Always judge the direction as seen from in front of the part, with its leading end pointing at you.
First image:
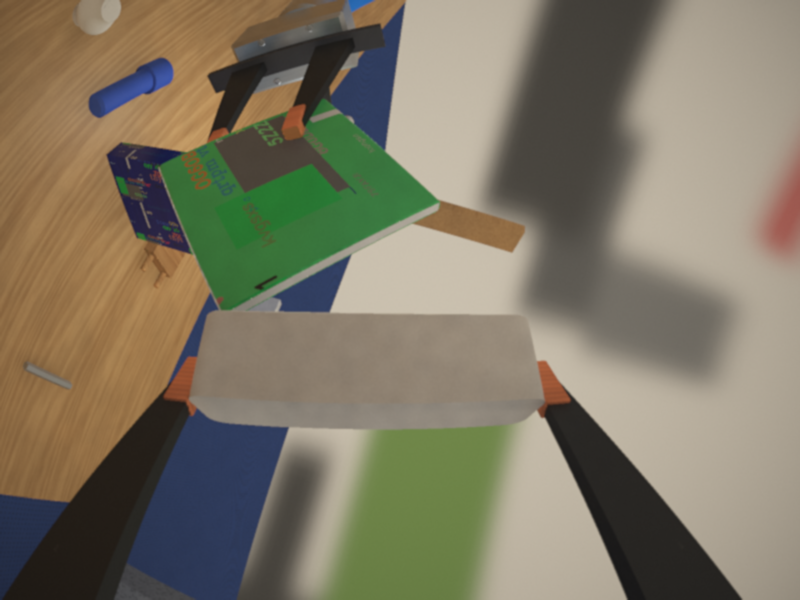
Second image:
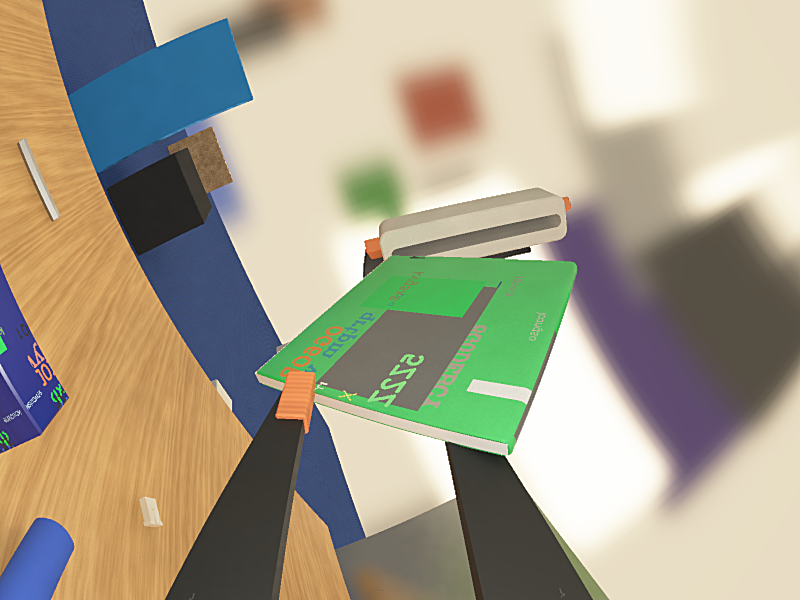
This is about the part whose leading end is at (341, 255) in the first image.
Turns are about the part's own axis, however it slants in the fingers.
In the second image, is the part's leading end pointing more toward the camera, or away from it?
away
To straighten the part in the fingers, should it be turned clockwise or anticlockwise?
anticlockwise
